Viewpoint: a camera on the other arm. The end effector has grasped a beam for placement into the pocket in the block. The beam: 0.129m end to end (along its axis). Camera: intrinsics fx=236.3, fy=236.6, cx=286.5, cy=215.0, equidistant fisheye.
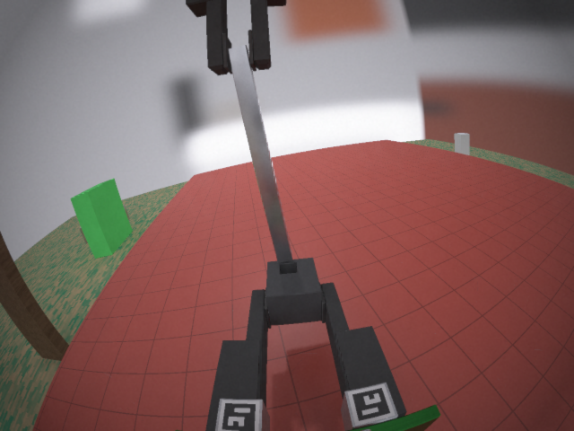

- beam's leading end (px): (284, 257)
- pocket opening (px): (288, 268)
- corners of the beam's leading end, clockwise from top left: (277, 254), (291, 251), (292, 260), (277, 262)
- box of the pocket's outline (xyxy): [279, 262, 297, 273]
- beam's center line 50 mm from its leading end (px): (268, 185)
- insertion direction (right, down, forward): [0.09, 0.92, 0.38]
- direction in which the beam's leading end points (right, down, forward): [0.19, 0.89, 0.41]
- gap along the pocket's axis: 2.0 mm
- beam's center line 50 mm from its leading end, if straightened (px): (277, 183)
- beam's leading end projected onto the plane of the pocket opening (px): (285, 259)
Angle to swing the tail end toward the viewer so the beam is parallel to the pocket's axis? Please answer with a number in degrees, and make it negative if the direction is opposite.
-1.4
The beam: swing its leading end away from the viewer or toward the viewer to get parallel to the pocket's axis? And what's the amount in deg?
toward, 1.4°
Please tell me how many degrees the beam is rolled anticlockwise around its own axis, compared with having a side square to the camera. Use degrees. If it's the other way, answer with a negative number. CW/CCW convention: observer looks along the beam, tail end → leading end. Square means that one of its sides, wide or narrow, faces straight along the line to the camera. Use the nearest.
-5.4
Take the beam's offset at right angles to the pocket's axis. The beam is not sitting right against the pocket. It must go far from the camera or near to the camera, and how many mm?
Near to the camera, by 9.9 mm.
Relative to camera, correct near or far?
Near
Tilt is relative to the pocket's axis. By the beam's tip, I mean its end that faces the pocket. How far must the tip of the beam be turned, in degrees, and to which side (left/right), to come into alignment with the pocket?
6.1 degrees, left
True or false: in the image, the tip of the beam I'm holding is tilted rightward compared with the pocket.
True
